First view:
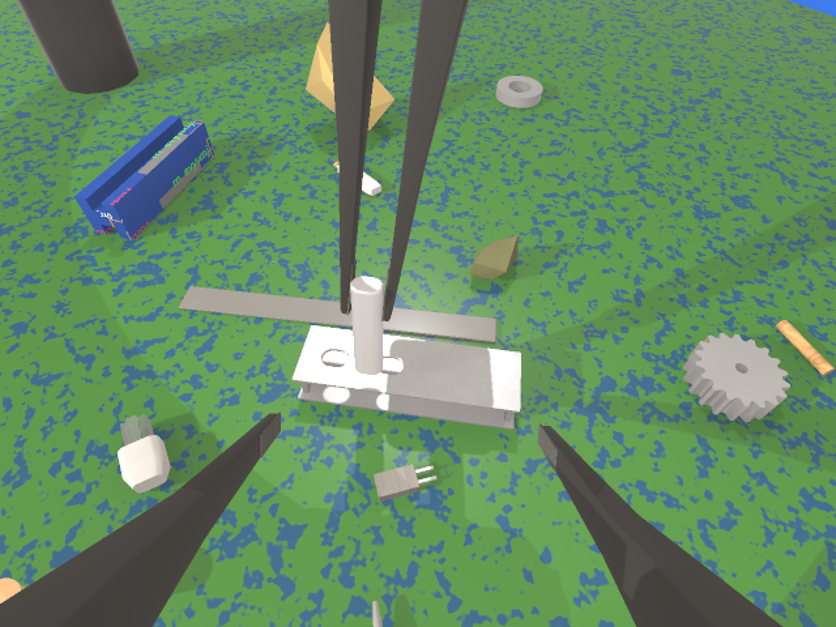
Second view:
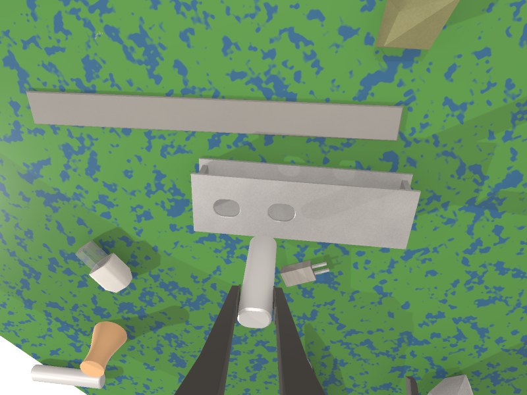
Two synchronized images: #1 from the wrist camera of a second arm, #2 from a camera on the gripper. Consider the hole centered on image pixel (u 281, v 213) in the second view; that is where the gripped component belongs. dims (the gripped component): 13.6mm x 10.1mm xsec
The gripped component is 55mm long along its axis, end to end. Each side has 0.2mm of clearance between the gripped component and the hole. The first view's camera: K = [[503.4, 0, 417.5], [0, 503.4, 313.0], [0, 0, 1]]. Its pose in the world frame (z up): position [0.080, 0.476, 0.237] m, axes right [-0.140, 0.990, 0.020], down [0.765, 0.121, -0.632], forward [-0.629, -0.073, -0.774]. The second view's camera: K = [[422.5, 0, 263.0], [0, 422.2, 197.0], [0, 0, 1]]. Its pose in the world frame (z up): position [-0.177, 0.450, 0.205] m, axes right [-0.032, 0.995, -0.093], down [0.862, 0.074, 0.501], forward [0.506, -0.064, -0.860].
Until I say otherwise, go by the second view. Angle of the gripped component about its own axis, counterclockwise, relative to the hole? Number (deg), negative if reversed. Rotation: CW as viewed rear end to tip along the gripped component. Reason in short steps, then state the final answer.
Across its tip, its midline runs from (251, 242) to (275, 244)
Matched to the hole, that would run from (251, 242) to (275, 244)
So it's rolled about 0°
So: 0
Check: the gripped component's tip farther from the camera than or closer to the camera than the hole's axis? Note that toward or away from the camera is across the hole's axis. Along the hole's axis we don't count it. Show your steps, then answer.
The second view: tip at (263, 243), hole at (281, 213)
The first view: tip at (369, 367), hole at (389, 365)
Let g be the gap along the axis, d the offset away from the second view's camera, and s the offset to the right in the second view
s ≈ -7.2 mm
In the second view it looks 16.4 mm out along the axis: 0.54 g + 0.84 d + 0.03 s = 16.4
In the first view it looks -0.4 mm out along the axis: 0.55 g - 0.8 d - 0.23 s = -0.4
Solving: g = 12.9 mm, d = 11.5 mm
So: Farther
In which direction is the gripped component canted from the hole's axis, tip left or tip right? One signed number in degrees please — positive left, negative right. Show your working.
Tip at (263, 243)
50 mm back along its center line: (255, 310)
If it were straight, that would be at (251, 317)
The difference has a component of 2.6 px right
At about 2.49 px/mm, that's 2.6 / 2.49 = 1.0 mm
Its rear end leans asin(1.0 / 50) = 1° that way, so its tip points left
So: 1
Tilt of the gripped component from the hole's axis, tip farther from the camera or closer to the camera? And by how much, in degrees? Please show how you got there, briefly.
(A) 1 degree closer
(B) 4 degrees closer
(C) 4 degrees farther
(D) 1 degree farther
If it were straight, the gripped component would be seen about 37° from end-on
It's seen about 33° from end-on
Its rear end leans 37 - 33 = 4° closer to the camera, so its tip points farther from the camera
So: C
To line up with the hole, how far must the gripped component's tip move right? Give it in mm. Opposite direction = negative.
7.2
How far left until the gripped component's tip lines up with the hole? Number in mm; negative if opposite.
-7.2
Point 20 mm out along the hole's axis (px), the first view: (388, 342)
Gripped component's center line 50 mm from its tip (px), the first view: (367, 292)
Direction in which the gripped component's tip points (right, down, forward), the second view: [0.06, -0.44, 0.90]
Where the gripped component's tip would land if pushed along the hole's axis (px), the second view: (265, 229)
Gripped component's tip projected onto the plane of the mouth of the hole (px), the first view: (370, 381)
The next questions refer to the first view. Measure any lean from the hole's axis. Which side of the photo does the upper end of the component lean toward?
The right.
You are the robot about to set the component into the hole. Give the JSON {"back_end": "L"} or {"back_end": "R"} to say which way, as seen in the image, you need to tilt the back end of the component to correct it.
{"back_end": "L"}
